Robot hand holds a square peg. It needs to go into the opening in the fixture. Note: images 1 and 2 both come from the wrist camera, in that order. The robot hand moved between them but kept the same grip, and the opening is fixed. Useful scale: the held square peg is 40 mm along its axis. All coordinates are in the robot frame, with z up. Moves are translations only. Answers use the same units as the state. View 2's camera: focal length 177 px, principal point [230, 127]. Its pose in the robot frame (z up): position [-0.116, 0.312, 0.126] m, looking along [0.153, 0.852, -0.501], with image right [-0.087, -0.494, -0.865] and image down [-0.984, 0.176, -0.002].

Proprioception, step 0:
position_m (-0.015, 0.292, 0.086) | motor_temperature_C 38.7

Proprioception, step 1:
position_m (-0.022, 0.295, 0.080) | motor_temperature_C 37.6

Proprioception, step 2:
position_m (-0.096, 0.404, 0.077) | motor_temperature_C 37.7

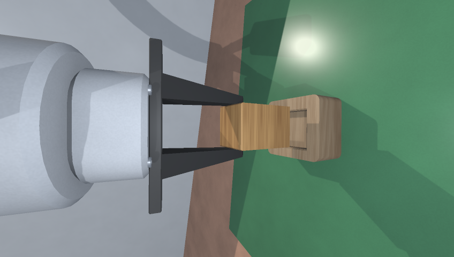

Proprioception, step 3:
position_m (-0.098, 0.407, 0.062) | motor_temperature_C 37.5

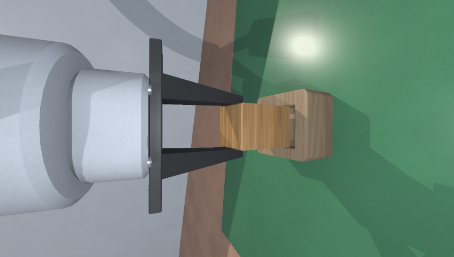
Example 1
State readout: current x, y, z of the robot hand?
(-0.098, 0.407, 0.062)
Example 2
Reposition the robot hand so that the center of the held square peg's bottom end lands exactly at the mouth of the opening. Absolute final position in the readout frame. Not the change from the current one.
(-0.098, 0.407, 0.060)
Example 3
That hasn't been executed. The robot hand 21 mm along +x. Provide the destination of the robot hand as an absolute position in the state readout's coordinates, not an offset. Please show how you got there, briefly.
Now at (-0.098, 0.407, 0.062)
Move by (0.021, 0.000, 0.000)
x: -0.098 + 0.021 = -0.077
y: 0.407 + 0.000 = 0.407
z: 0.062 + 0.000 = 0.062
Final answer: (-0.077, 0.407, 0.062)
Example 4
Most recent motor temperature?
37.5 C
